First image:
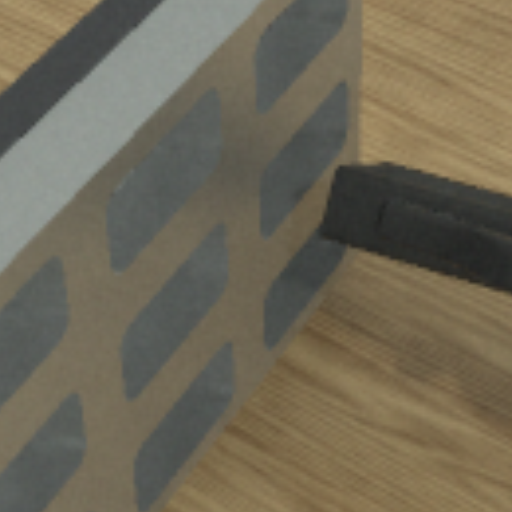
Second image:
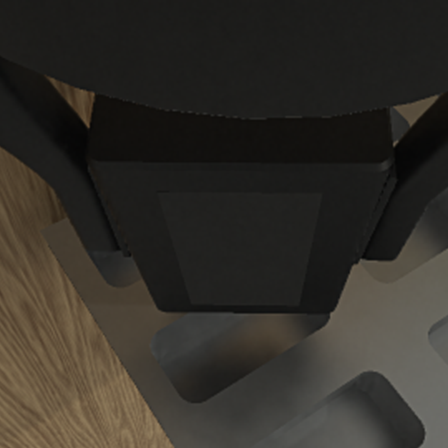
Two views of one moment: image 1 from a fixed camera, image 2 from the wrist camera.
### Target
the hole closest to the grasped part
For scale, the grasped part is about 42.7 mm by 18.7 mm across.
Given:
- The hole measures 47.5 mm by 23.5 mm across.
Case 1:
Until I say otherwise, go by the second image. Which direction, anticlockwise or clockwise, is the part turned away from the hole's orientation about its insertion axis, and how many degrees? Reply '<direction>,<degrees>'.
clockwise,35.1
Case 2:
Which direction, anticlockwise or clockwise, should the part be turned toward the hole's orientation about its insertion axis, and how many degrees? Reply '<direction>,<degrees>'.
anticlockwise,35.1
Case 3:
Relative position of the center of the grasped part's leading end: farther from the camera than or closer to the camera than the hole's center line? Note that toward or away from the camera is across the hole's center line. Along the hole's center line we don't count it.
Farther
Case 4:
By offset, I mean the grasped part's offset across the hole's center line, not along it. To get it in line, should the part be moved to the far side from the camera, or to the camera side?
To the camera side, 5.6 mm.
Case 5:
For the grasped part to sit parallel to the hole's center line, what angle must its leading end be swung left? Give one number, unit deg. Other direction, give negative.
2.5
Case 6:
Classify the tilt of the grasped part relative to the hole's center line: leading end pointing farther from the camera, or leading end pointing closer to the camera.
Farther
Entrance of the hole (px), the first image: [305, 158]
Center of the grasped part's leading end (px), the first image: [355, 198]
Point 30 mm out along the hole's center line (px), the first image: [411, 193]
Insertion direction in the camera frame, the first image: [-0.85, -0.30, 0.42]
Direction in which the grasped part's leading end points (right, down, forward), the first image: [-0.88, -0.27, 0.39]
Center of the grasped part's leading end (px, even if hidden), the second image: [246, 279]
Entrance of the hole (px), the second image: [242, 328]
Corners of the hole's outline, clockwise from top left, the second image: [143, 339], [288, 255], [337, 317], [189, 411]
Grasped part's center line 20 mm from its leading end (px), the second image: [244, 228]
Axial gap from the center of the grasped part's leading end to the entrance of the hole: 16.2 mm
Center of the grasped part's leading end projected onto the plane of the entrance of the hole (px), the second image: [244, 309]
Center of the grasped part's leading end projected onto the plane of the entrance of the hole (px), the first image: [298, 179]
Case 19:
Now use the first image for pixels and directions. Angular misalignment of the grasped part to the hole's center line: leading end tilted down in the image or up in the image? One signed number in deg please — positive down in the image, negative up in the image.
2.0
